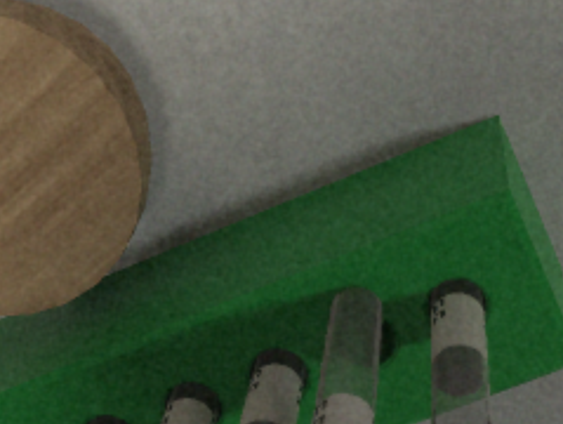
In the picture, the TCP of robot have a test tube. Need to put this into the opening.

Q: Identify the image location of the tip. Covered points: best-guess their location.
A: (357,308)

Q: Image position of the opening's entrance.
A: (366,342)

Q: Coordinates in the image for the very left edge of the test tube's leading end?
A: (334,306)

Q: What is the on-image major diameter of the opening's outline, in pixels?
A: 59 px

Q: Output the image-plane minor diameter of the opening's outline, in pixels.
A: 53 px

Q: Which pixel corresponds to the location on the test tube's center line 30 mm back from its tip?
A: (347,391)

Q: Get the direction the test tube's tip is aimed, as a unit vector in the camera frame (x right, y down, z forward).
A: [0.00, -0.44, 0.90]

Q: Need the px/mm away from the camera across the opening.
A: 5.4

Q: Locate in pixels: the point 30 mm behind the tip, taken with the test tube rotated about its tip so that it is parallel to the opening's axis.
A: (347,391)

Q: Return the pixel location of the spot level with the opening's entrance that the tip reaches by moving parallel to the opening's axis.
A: (357,308)

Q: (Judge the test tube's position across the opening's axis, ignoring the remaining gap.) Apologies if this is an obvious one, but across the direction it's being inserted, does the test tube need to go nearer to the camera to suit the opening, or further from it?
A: further

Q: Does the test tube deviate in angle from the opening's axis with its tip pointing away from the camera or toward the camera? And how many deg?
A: 0°

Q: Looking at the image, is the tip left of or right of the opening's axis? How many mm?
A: left, 2.2 mm

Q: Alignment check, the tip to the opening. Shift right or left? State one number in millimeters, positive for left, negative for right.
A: -2.2
